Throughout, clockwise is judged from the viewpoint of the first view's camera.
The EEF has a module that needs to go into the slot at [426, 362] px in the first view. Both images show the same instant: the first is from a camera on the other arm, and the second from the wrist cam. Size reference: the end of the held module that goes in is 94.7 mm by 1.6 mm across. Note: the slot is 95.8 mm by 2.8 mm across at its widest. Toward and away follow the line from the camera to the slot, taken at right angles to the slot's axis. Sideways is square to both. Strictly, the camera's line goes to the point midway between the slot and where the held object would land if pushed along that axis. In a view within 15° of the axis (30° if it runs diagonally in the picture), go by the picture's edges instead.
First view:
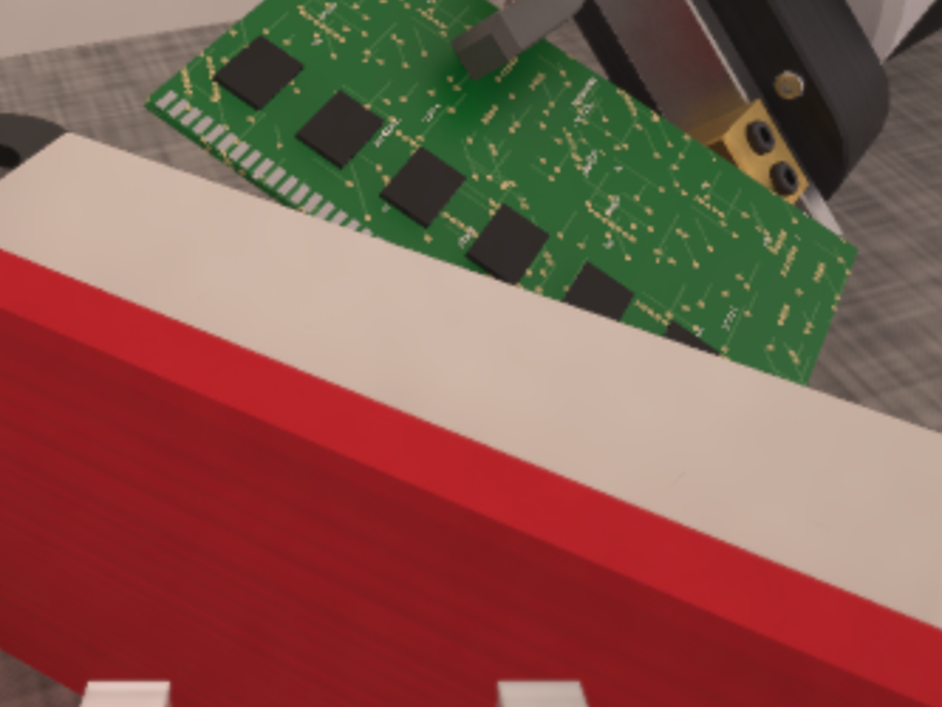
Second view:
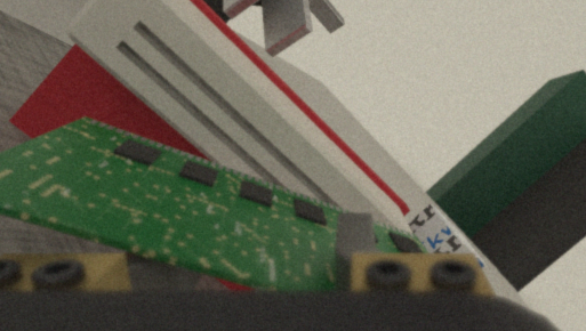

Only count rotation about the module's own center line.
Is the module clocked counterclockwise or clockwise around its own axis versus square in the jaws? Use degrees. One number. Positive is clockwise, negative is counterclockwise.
-24
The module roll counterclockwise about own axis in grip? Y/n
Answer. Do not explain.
yes
